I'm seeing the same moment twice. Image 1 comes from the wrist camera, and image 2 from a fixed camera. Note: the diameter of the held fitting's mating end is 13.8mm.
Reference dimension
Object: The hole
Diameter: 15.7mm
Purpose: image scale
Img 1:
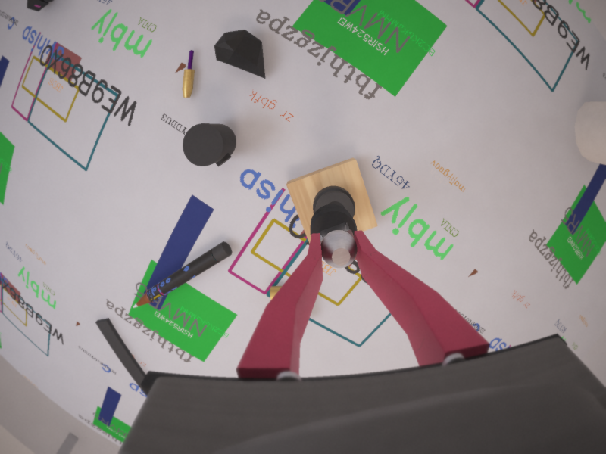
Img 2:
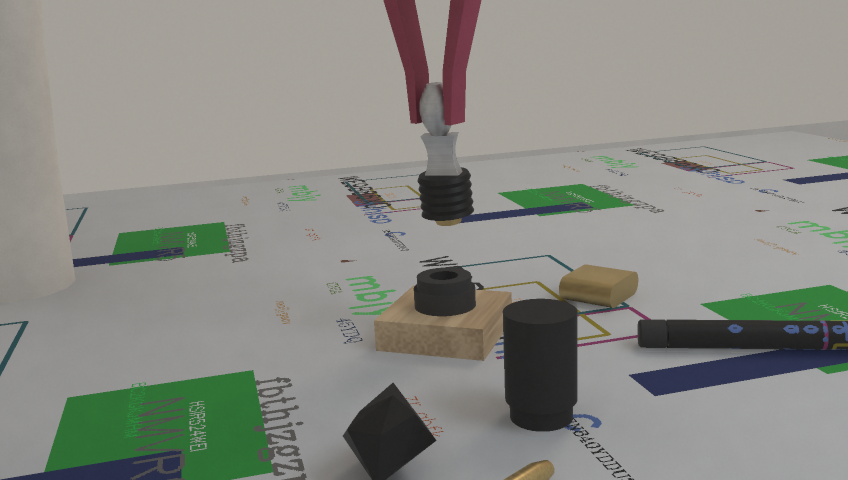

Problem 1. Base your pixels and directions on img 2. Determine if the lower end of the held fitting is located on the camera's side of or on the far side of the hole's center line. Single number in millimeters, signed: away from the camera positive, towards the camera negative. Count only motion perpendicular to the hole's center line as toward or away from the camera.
-2.6

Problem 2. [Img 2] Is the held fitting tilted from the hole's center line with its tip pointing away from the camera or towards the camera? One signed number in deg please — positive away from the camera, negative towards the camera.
5

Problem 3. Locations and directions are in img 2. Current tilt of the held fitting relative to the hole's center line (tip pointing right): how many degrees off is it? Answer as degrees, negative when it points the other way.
3

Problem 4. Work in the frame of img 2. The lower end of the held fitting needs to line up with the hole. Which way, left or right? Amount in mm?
left, 3.9 mm
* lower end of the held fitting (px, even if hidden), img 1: (331, 223)
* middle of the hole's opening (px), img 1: (334, 211)
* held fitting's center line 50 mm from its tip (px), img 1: (337, 243)
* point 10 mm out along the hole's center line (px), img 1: (335, 214)
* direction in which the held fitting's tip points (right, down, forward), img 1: [0.01, -0.20, 0.98]
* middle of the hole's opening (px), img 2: (443, 275)
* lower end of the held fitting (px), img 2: (448, 221)
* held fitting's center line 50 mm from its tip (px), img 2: (438, 129)
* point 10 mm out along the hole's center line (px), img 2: (443, 257)
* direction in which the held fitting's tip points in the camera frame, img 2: [0.11, 0.94, 0.34]
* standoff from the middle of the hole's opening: 30.3 mm
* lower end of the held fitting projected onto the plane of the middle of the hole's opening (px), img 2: (451, 276)
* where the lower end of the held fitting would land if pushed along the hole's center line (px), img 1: (328, 211)
